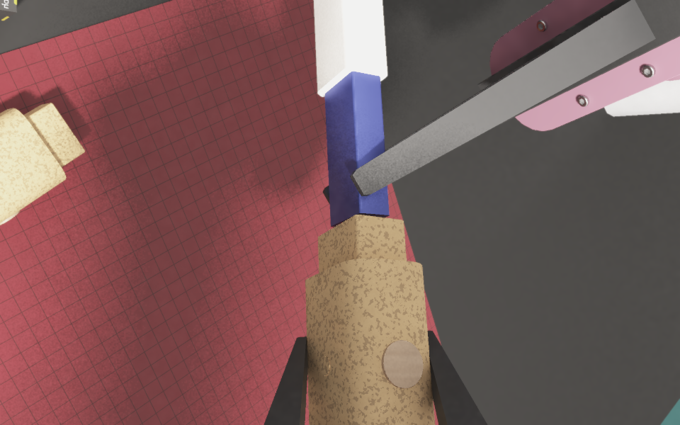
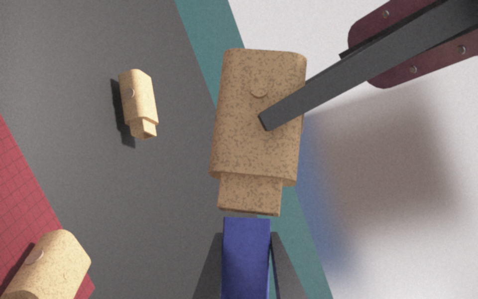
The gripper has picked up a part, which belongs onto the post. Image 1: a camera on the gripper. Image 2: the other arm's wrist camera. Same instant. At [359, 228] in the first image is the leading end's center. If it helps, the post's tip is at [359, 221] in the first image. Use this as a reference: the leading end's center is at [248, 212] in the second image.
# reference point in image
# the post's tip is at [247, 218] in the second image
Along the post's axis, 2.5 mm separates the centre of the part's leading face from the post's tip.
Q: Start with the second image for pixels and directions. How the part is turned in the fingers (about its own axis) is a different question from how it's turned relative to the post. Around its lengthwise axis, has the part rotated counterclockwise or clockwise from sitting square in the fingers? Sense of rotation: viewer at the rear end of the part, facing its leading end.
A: clockwise
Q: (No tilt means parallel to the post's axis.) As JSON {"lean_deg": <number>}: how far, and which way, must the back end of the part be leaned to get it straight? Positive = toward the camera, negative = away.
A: {"lean_deg": 2.1}
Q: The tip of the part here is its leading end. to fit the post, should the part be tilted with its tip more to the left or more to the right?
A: right
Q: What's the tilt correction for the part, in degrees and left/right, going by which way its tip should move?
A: 3.9° right
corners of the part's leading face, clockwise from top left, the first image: [316, 237], [355, 213], [405, 219], [362, 241]
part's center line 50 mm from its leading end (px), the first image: [368, 394]
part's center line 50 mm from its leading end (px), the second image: [261, 101]
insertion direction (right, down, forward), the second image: [-0.05, 0.98, -0.18]
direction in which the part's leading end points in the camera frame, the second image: [-0.11, 0.97, -0.21]
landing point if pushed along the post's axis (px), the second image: [248, 218]
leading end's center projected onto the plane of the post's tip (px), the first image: [358, 220]
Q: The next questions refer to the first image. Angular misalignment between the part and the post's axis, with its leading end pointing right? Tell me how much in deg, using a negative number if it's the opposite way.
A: 0.2
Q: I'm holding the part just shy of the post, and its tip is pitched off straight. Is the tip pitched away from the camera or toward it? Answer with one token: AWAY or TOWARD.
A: AWAY
